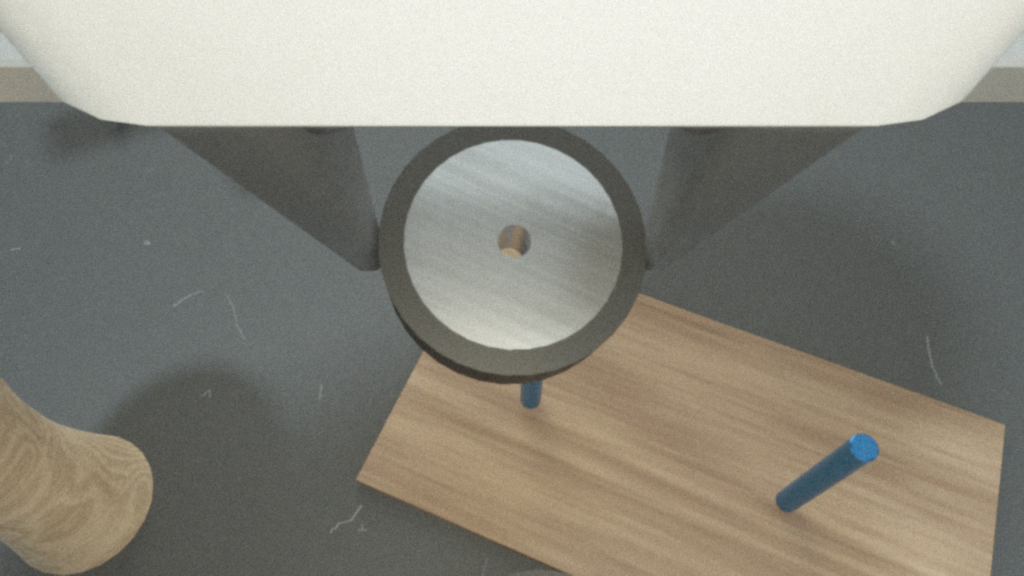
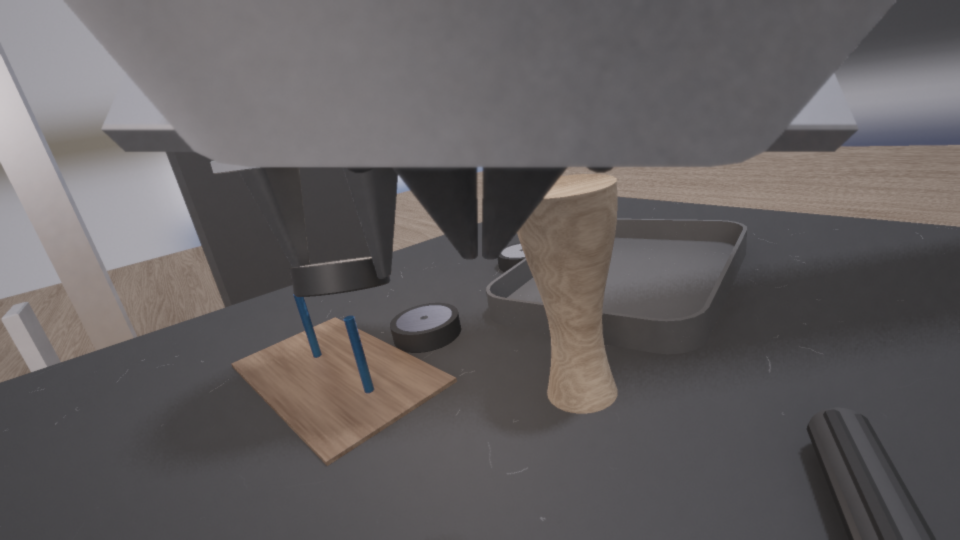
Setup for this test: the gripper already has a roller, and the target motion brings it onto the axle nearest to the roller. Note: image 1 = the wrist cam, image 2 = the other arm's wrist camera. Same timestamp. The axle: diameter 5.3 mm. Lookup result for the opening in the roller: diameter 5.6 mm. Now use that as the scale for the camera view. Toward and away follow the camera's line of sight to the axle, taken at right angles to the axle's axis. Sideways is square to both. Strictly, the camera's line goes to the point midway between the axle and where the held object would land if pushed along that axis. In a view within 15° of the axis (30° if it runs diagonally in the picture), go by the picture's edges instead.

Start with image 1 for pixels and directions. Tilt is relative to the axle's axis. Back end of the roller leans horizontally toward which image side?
Right
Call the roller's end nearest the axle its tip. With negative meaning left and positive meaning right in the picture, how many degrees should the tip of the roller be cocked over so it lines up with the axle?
5°
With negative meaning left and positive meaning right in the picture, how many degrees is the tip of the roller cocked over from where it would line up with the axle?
-5°
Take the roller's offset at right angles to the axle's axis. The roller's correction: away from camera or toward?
Toward the camera.
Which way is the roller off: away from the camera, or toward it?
away
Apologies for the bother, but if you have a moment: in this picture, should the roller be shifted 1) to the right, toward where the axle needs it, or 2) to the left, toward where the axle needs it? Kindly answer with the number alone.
1
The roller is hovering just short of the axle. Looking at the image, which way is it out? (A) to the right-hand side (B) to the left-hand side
B
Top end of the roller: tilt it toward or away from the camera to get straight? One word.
away
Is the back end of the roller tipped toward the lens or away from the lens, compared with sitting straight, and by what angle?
Toward the lens, 15°
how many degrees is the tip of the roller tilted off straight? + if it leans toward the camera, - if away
-15°
